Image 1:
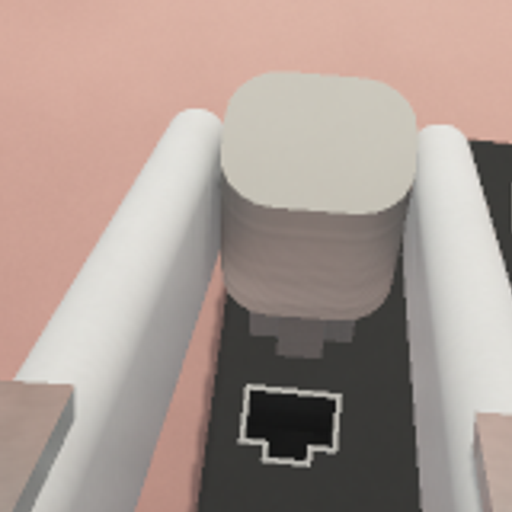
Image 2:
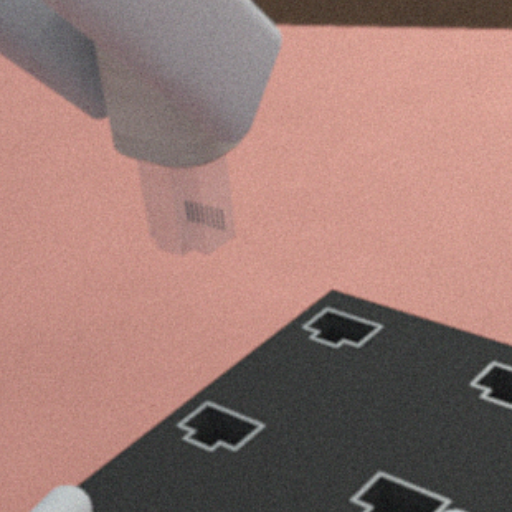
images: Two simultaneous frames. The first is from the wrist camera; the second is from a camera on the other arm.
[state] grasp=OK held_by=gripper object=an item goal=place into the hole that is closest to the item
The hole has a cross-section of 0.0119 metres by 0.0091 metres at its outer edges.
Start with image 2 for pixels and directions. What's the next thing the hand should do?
It's lined up and straight, so guide it straight in.
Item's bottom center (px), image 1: [302, 312]
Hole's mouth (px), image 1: [290, 418]
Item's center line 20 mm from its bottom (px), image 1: [310, 234]
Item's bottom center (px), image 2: [193, 238]
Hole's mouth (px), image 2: [220, 425]
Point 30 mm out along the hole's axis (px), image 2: [197, 272]
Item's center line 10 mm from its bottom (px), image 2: [184, 176]
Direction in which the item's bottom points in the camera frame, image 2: [0.09, 0.78, 0.62]
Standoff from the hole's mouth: 35.9 mm
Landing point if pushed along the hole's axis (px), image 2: [221, 425]
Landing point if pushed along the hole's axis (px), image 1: [291, 418]
